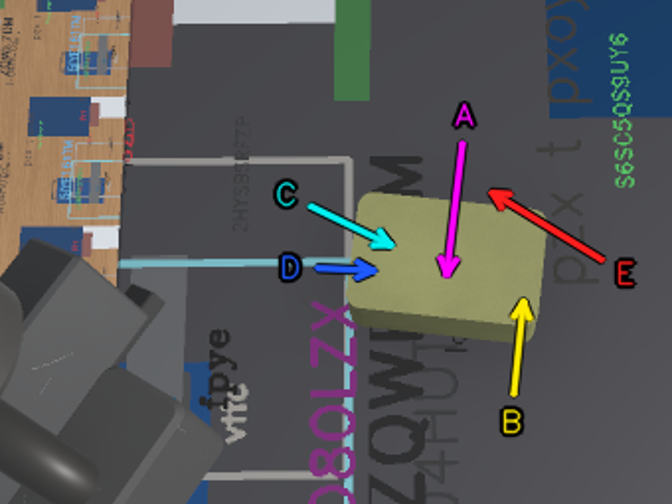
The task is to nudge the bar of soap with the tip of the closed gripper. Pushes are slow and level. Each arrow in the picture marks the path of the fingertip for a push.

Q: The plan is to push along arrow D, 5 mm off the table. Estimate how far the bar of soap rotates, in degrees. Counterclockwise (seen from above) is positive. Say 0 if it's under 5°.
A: 0
